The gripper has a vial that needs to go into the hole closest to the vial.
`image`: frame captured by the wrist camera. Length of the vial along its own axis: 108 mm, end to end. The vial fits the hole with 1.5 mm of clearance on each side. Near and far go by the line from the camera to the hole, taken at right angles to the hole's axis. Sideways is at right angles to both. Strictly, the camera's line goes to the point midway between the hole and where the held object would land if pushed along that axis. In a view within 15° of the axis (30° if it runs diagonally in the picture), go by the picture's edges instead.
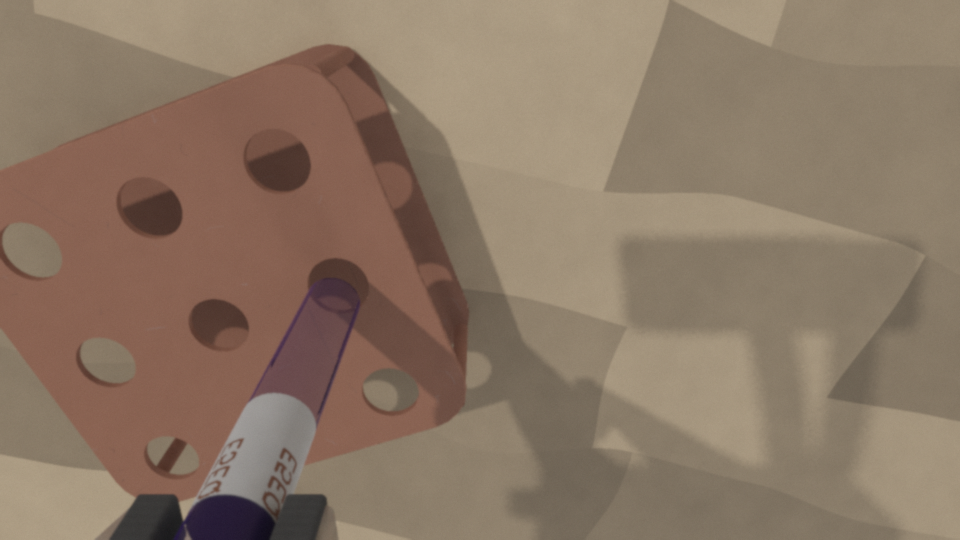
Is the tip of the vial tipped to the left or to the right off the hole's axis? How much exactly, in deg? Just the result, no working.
0 deg

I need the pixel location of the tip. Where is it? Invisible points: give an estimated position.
(334, 300)

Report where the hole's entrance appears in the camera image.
(338, 286)

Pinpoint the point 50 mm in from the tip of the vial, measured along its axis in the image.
(283, 413)

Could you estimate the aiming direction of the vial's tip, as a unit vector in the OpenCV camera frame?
[0.00, -0.41, 0.91]

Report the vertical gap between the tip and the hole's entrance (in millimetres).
8 mm

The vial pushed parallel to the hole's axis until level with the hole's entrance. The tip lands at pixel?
(339, 287)

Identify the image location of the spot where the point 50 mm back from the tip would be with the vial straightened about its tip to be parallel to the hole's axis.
(282, 413)

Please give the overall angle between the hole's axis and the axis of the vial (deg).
0 deg
